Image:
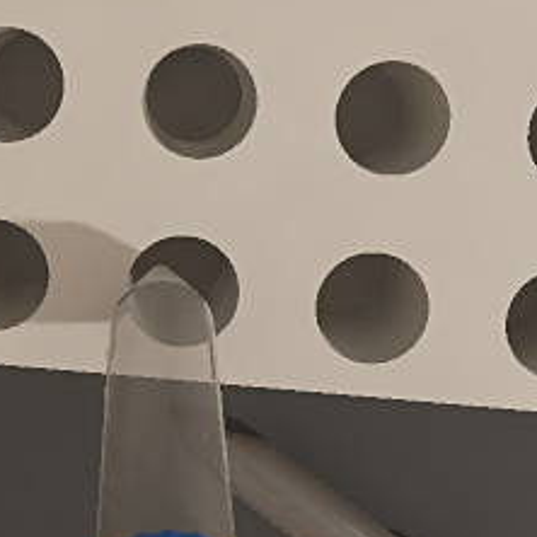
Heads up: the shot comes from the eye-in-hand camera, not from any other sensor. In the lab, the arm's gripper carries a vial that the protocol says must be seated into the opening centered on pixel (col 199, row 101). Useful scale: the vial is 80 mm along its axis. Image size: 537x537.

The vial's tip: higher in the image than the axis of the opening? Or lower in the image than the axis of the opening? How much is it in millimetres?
29 mm lower
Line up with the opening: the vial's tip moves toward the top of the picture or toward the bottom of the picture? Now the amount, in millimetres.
29 mm up
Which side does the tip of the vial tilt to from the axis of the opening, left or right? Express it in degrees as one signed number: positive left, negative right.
1
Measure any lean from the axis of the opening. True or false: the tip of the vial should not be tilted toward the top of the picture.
True
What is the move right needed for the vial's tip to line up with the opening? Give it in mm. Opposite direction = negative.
6
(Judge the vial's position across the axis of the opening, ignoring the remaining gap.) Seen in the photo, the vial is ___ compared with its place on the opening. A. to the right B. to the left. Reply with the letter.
B
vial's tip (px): [160, 275]
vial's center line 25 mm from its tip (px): [162, 368]
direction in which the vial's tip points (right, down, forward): [-0.01, -0.41, 0.91]
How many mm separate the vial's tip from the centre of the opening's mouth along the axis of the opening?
Can't tell exactly from nearly end-on: probably 0 to 5 mm. A look from the side would settle it.
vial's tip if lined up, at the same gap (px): [199, 101]
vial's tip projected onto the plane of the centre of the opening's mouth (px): [160, 274]
